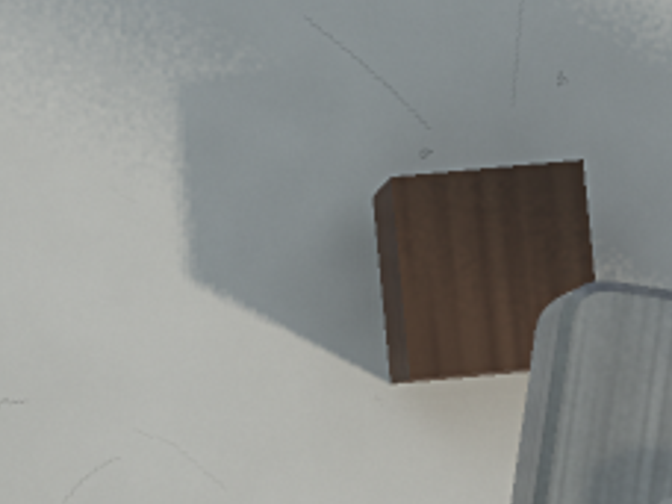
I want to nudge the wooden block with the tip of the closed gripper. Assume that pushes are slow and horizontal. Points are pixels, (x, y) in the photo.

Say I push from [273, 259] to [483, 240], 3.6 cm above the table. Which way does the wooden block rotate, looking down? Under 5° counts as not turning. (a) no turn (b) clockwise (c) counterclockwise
b
